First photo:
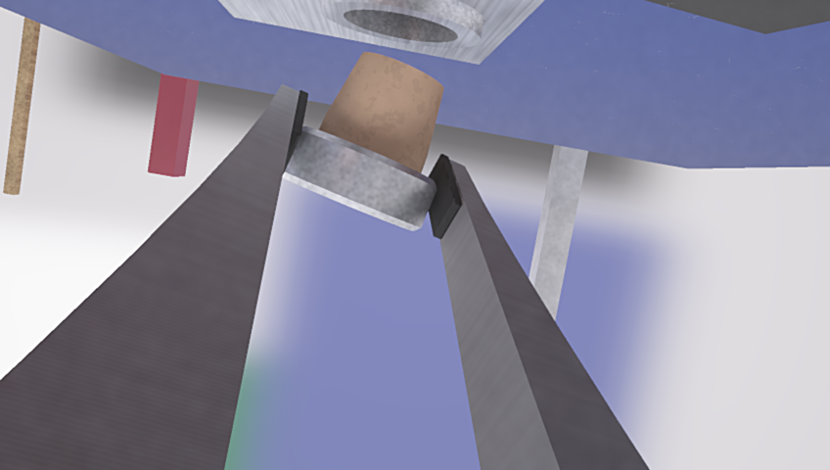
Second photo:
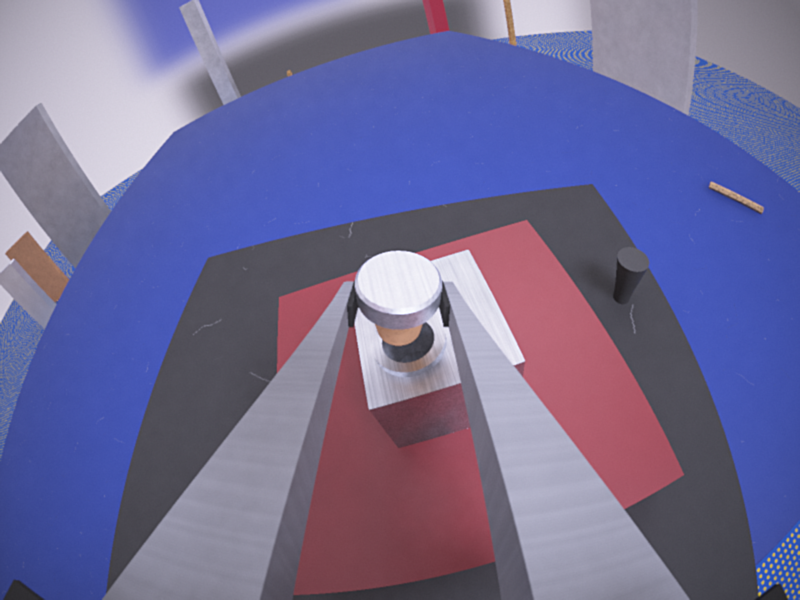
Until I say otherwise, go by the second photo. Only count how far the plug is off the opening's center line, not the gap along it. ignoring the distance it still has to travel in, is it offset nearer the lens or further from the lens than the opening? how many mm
further from the lens, 1.0 mm
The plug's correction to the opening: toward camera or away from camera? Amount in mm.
Toward camera, 1.0 mm.
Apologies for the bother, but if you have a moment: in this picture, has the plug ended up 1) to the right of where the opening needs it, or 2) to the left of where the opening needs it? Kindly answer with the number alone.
2
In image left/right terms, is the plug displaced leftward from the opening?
Yes
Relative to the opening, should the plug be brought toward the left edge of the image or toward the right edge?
It should be brought toward the right edge.
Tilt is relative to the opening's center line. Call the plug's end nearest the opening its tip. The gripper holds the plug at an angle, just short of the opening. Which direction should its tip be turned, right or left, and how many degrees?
Right, 13 degrees
